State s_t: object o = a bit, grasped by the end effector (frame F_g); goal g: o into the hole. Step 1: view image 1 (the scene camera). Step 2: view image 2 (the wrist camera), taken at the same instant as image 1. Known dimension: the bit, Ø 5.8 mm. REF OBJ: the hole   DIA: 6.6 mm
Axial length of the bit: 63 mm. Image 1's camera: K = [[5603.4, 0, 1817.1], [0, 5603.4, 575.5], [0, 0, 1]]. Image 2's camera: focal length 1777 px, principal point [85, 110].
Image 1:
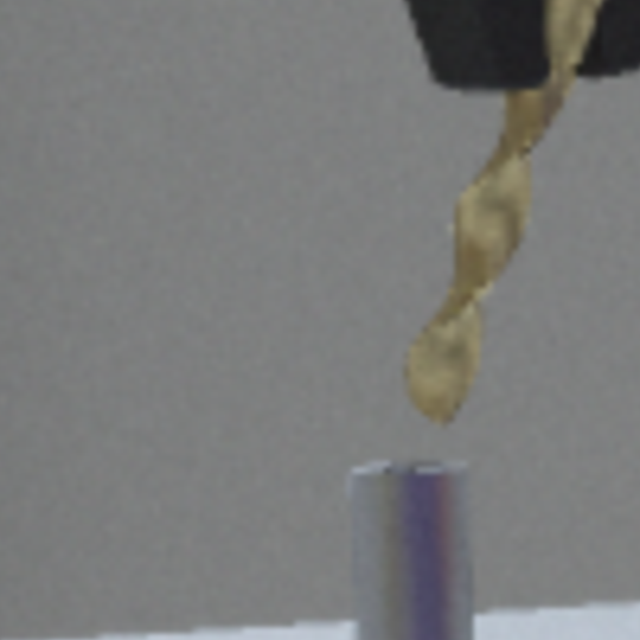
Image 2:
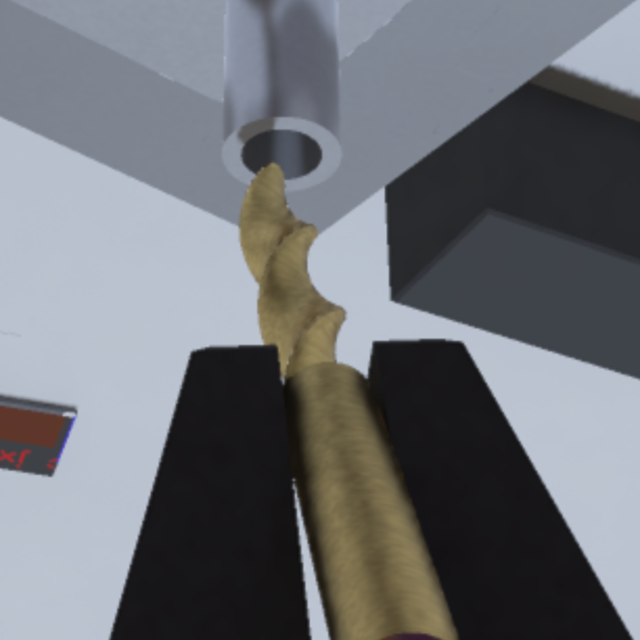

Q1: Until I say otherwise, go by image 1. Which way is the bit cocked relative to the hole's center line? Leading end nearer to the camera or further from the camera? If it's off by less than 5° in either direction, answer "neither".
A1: Further
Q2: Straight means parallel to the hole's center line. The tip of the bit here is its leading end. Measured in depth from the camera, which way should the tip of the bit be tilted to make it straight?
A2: Toward the camera
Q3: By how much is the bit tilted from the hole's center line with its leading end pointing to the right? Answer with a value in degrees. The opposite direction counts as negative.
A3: -17
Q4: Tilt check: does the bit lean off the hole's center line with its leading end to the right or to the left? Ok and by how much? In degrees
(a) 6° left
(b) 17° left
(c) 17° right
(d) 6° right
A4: b
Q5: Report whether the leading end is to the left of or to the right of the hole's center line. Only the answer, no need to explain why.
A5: Right
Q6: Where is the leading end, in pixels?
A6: [427, 404]
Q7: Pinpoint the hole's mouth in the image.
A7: [409, 468]
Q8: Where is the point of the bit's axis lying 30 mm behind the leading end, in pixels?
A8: [528, 102]
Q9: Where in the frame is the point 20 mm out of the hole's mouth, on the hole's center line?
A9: [401, 227]
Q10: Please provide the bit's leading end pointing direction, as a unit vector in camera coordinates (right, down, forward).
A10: [-0.39, 0.80, 0.46]
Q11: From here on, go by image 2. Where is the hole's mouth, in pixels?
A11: [281, 155]
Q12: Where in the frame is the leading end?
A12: [267, 197]
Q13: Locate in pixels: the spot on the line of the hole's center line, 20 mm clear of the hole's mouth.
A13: [282, 366]
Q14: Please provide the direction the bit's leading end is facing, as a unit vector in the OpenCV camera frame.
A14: [0.00, -0.30, 0.95]
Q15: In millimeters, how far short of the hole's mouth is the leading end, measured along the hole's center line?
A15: 5.3 mm
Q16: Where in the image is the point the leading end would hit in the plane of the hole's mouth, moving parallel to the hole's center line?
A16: [267, 145]
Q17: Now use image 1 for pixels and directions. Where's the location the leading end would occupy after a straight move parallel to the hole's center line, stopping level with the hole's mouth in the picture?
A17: [430, 468]
